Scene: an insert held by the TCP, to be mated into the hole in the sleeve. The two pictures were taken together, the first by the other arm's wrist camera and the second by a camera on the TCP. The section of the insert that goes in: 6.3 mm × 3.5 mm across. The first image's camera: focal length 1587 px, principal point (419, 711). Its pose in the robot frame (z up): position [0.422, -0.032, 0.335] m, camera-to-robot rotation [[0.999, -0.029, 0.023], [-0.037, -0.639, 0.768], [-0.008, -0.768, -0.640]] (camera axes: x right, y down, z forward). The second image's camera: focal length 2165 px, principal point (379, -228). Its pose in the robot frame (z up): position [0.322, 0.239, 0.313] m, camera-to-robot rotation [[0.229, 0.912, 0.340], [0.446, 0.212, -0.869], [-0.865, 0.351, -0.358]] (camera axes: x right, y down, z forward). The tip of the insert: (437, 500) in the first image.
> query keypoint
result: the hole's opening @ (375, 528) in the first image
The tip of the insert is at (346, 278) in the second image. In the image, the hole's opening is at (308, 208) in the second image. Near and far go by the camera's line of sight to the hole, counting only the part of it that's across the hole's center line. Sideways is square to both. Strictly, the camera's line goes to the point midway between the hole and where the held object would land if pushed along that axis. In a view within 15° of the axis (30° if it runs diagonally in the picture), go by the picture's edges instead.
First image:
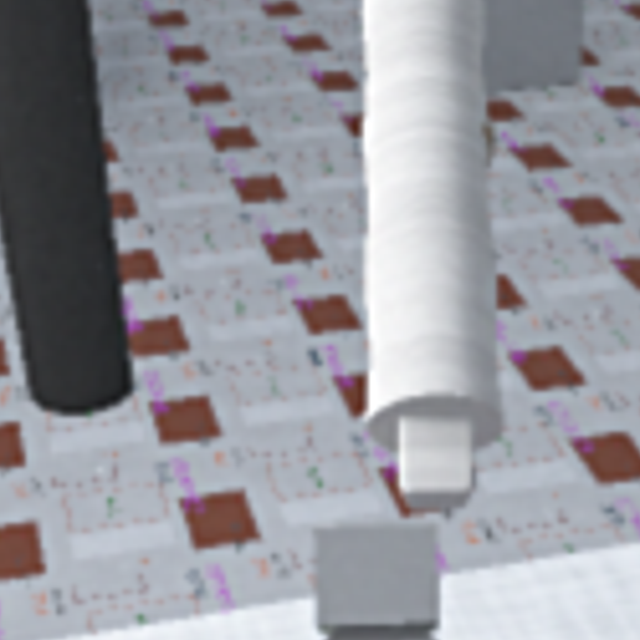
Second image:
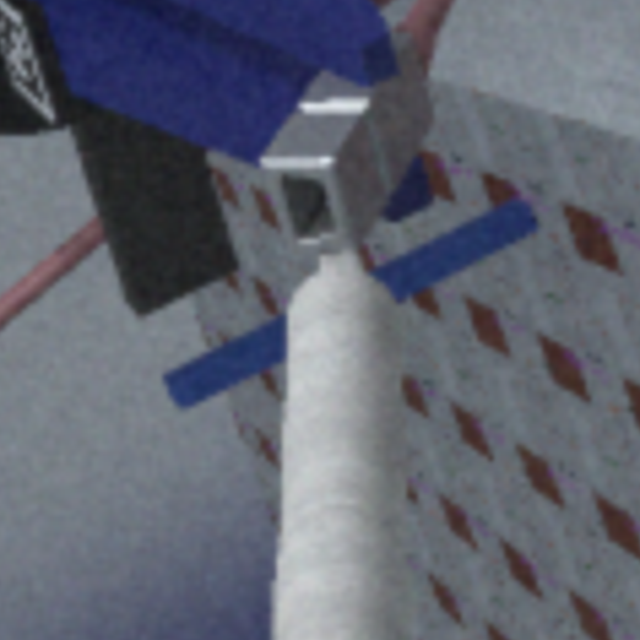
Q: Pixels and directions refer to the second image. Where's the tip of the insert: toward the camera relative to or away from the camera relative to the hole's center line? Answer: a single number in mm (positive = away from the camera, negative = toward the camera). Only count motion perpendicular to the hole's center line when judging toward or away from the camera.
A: +1.9
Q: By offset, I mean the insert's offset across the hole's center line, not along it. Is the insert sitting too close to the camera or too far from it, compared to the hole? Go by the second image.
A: Too far
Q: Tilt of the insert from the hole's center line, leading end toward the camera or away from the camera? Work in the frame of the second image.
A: away
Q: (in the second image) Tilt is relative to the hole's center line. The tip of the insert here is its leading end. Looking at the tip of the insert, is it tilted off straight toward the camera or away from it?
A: Away
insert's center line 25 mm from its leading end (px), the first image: (430, 263)
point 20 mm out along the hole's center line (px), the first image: (368, 289)
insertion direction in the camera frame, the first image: [0.03, 1.00, -0.05]
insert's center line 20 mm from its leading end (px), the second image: (345, 423)
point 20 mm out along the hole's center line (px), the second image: (218, 350)
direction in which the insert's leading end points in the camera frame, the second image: [-0.01, -0.36, 0.93]
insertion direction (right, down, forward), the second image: [0.33, -0.40, 0.85]
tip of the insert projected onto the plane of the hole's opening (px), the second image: (357, 258)
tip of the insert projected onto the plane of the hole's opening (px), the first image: (439, 533)
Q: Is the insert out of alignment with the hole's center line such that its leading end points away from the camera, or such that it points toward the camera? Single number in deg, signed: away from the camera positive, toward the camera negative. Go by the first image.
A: -20.6
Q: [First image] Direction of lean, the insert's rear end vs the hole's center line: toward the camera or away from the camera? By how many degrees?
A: 20.6 degrees away
